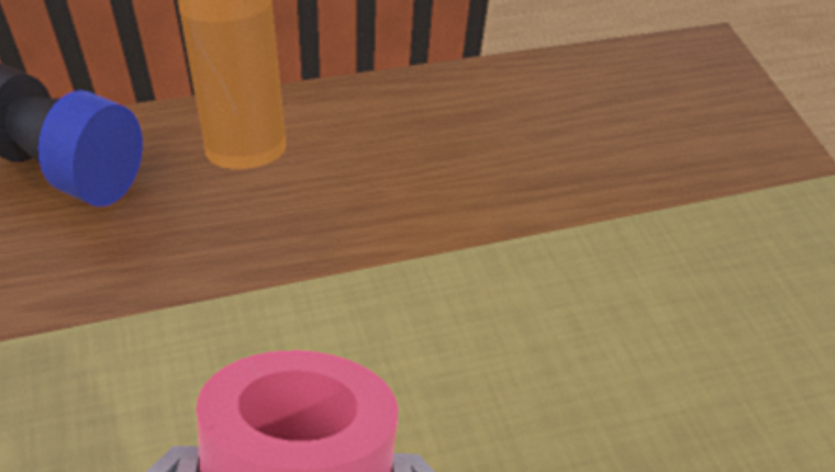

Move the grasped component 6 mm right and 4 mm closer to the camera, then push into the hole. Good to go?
No. Tilt the grasped component's back end 7° right and 8° farther from the camera, pivoting on its tip. Then make that move, and slide it straight in.
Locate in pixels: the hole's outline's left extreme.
(237, 403)
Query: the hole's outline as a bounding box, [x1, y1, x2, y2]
[237, 370, 357, 441]
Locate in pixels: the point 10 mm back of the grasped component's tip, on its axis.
(230, 41)
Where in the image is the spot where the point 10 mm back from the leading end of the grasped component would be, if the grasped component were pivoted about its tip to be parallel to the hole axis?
(244, 36)
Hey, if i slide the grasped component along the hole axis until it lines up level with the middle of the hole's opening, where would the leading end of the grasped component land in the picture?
(249, 384)
